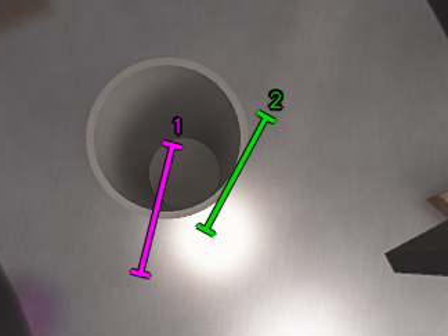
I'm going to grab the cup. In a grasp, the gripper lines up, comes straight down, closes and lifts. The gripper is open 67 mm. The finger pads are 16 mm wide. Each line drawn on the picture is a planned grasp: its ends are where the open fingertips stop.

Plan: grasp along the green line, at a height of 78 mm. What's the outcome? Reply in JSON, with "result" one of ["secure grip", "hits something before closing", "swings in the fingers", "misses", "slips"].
{"result": "slips"}
